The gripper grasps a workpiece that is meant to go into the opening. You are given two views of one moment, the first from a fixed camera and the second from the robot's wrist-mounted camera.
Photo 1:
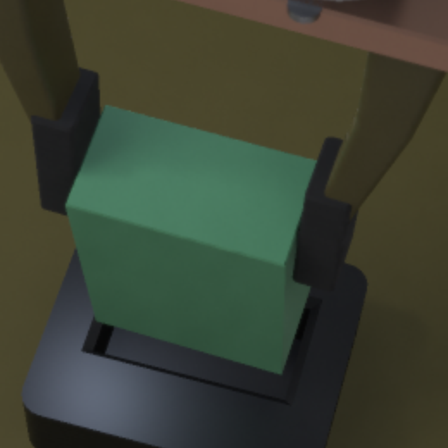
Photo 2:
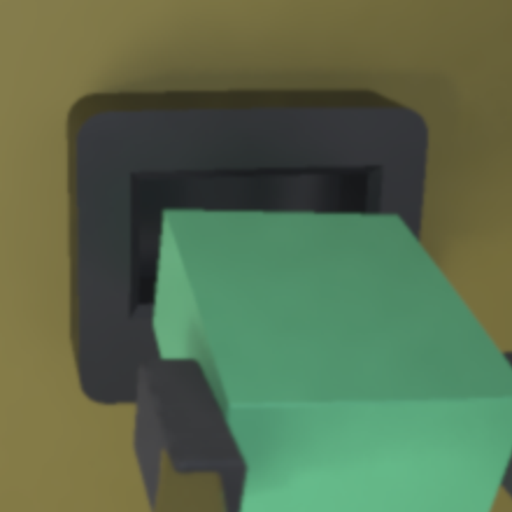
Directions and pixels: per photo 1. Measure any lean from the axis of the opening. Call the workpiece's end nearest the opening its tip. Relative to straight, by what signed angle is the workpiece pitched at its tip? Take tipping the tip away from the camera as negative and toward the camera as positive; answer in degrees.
-8°
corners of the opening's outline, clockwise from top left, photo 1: (124, 257), (311, 304), (285, 395), (92, 346)
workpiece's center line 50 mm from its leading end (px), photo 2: (365, 456)
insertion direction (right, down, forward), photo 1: [0.00, 0.45, 0.89]
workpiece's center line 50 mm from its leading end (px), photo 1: (193, 190)
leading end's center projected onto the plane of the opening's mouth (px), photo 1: (202, 329)

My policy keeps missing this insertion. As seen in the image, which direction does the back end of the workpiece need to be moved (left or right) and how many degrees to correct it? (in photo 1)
Right, 3 degrees

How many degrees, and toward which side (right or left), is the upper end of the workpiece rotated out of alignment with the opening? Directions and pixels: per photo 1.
3° to the left
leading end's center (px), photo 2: (275, 269)
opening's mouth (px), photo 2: (258, 242)

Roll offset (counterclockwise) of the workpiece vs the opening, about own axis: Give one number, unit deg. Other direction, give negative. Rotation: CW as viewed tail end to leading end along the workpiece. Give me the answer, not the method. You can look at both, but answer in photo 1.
-3

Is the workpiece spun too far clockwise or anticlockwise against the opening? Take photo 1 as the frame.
clockwise

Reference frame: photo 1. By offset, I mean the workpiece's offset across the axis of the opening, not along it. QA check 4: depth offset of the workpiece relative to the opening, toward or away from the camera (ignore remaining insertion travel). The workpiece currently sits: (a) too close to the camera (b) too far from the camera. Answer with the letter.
a

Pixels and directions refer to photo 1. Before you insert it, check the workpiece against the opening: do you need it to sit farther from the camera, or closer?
Farther
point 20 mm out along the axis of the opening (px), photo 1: (205, 275)
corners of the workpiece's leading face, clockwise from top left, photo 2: (164, 209), (397, 214), (374, 322), (153, 322)
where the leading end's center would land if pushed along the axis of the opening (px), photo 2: (259, 248)
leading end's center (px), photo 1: (203, 303)
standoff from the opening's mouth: 11 mm
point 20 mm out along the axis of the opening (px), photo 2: (290, 281)
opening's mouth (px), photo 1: (202, 325)
